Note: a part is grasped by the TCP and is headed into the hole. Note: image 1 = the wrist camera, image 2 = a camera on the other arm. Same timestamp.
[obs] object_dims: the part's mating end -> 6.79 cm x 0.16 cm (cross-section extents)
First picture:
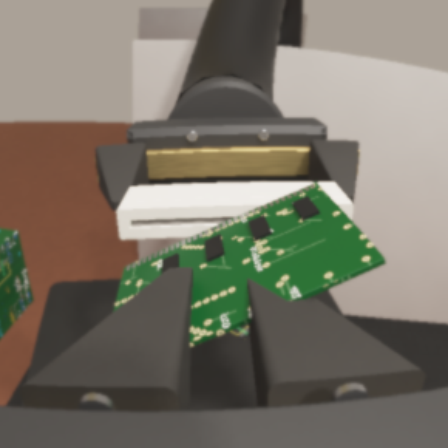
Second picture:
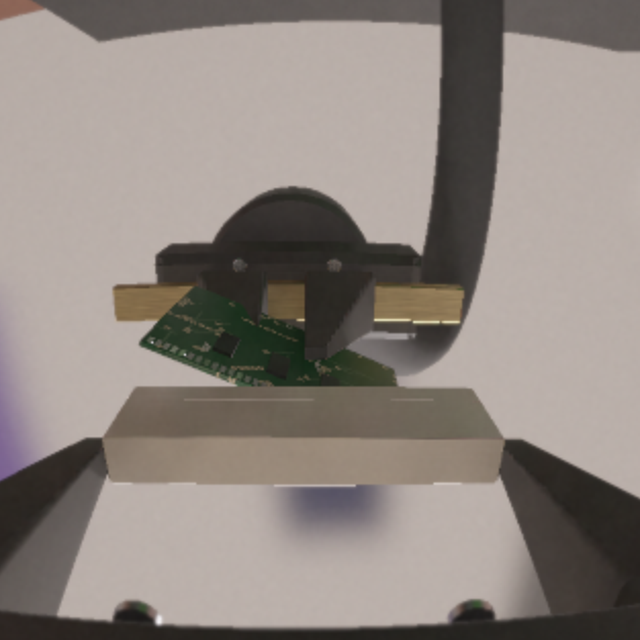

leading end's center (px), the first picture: (218, 226)
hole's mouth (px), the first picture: (236, 220)
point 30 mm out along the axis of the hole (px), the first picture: (242, 264)
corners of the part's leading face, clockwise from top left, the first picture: (127, 265), (312, 183), (314, 187), (130, 269)
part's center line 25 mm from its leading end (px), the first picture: (225, 262)
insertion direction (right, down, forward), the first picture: [-0.07, -0.46, 0.88]
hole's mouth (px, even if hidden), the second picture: (303, 407)
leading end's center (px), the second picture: (277, 399)
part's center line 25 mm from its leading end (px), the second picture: (287, 360)
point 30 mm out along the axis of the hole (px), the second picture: (303, 360)
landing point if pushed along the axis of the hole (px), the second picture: (277, 402)
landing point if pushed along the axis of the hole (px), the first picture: (218, 224)
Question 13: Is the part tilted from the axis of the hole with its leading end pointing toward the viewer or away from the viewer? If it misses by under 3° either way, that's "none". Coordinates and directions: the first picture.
none
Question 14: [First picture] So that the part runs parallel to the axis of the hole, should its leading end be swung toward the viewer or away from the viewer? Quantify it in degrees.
0°
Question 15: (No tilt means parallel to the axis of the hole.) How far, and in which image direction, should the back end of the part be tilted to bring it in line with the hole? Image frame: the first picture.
3° to the left
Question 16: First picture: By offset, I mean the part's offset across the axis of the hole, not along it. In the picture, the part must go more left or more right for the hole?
More right
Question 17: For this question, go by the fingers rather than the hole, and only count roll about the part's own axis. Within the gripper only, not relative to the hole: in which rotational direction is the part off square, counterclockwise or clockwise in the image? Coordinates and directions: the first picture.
Counterclockwise
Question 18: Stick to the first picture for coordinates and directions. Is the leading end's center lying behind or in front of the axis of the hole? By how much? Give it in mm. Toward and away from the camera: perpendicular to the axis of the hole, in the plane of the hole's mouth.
0.7 mm behind
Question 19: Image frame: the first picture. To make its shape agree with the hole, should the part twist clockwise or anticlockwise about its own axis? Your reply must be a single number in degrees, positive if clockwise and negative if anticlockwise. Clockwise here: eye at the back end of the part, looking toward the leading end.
23
